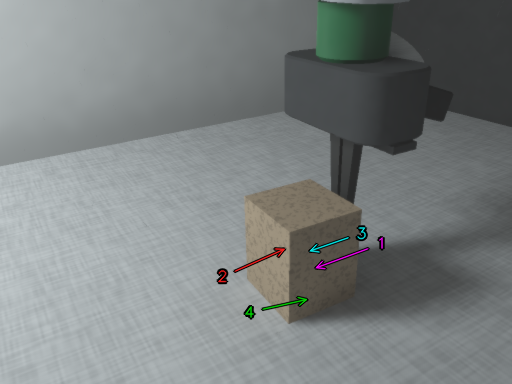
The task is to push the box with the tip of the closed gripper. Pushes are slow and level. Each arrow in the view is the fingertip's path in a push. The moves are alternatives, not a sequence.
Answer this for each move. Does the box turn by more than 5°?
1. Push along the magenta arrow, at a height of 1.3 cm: No
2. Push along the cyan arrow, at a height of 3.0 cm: No
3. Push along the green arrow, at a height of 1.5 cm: Yes
